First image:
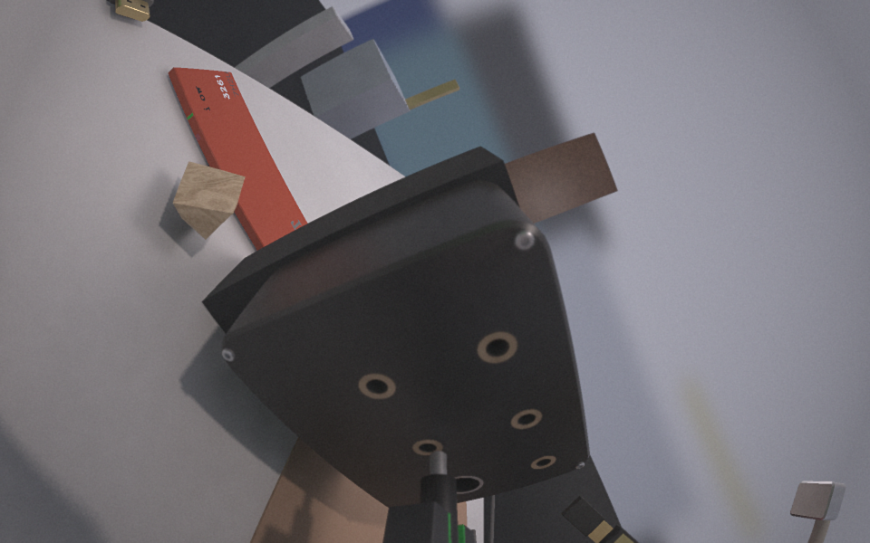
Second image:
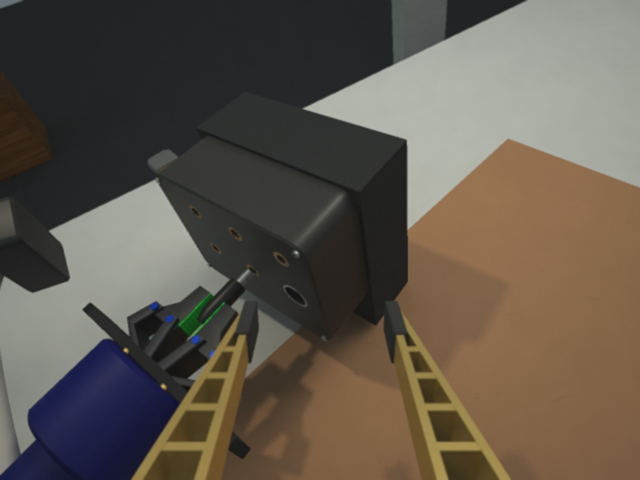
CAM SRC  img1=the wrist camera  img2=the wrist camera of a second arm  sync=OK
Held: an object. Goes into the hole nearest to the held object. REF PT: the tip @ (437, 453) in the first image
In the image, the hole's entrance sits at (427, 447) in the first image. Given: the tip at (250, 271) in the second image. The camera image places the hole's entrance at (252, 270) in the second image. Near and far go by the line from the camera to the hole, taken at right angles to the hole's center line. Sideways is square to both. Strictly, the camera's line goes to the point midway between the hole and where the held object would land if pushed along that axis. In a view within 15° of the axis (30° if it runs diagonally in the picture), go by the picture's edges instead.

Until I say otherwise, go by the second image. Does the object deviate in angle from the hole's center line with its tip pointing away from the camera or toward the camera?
toward
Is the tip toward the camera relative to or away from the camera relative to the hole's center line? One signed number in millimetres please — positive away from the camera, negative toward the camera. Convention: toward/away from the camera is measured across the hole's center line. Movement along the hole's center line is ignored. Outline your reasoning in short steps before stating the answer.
The second image: tip at (250, 271), hole at (252, 270)
The first image: tip at (437, 453), hole at (427, 447)
Let g be the gap along the axis, d the offset away from the second image's camera, and s the offset to the right in the second image
s ≈ -0.6 mm
In the second image it looks 1.2 mm out along the axis: 0.96 g + 0.28 d = 1.2
In the first image it looks 3.4 mm across the axis (right is positive): -0.97 d - 0.25 s = 3.4
Solving: g = 2.2 mm, d = -3.4 mm
=> -3.4
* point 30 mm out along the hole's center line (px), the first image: (429, 528)
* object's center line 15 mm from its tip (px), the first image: (438, 492)
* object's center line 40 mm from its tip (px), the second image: (202, 322)
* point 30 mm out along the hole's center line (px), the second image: (218, 306)
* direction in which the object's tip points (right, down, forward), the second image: [0.60, -0.68, 0.42]
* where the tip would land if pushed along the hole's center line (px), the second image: (253, 268)
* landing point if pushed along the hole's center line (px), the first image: (437, 448)
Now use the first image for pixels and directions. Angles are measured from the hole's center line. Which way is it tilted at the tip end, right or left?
right
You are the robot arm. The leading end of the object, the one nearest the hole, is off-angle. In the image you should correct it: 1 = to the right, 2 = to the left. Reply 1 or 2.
2
